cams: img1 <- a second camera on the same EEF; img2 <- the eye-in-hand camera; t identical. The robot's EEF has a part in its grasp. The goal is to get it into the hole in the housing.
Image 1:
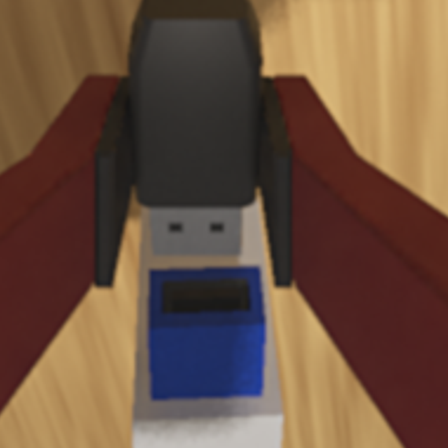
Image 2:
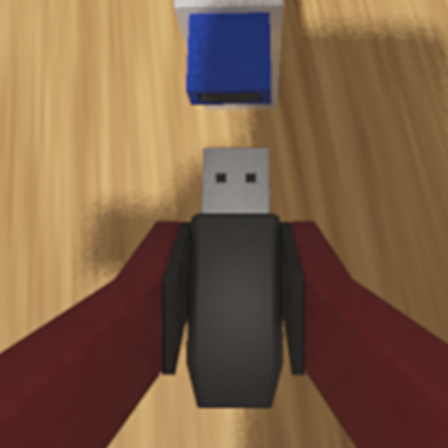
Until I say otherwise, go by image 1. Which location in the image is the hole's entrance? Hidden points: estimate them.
[205, 295]
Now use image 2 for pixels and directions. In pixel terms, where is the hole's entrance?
[229, 97]
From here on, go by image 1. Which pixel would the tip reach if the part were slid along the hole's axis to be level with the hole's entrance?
[196, 290]
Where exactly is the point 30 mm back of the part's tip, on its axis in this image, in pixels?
[195, 69]
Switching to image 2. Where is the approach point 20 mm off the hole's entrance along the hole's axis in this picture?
[228, 204]
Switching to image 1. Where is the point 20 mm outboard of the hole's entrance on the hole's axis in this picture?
[205, 193]
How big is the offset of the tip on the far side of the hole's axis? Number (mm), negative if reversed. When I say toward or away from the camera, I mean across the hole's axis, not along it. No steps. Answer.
+0.7
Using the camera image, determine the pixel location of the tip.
[196, 242]
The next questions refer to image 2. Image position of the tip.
[236, 150]
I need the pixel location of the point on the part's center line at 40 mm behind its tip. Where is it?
[234, 403]
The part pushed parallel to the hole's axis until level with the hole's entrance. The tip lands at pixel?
[236, 99]
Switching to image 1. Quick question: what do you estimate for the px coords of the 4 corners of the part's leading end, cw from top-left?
[152, 227], [240, 227], [242, 257], [150, 257]
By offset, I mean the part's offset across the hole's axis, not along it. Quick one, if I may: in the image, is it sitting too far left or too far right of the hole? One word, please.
left
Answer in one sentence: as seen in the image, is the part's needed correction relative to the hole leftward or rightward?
Its needed correction is rightward.
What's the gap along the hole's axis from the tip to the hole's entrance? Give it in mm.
10.0 mm
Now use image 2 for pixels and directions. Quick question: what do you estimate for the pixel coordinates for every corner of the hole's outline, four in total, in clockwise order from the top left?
[196, 93], [261, 93], [261, 101], [199, 102]
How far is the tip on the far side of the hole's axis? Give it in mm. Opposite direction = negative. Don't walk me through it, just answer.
+0.7
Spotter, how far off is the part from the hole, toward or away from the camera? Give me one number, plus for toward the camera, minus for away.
-0.7 mm
